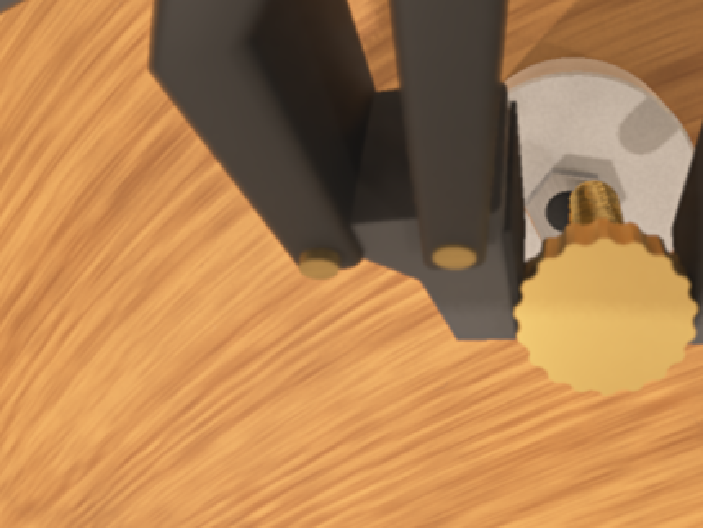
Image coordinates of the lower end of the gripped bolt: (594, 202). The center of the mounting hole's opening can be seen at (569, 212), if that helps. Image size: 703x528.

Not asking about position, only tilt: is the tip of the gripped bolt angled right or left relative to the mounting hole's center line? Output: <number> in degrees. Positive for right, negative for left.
1

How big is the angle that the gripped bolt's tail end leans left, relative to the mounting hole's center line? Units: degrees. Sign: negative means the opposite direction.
1

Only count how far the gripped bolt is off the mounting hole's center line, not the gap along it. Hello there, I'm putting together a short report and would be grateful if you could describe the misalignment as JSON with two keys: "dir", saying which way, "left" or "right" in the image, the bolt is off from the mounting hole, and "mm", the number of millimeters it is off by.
{"dir": "right", "mm": 5.3}

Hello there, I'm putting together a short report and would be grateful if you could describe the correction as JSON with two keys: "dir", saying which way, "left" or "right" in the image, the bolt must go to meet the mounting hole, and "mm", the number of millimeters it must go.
{"dir": "left", "mm": 5.3}

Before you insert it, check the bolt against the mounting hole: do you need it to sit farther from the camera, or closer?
Farther

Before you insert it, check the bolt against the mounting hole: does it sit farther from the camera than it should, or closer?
Closer

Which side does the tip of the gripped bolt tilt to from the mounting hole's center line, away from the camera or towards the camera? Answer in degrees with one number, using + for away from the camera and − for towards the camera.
0
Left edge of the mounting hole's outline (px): (545, 214)
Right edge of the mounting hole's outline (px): (593, 210)
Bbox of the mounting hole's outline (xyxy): [545, 190, 593, 233]
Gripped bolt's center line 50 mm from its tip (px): (605, 315)
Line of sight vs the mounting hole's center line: 19°
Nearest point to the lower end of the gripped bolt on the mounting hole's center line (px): (569, 227)
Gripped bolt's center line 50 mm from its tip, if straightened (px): (611, 315)
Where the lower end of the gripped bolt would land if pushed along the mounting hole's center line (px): (592, 188)
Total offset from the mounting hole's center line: 7.4 mm
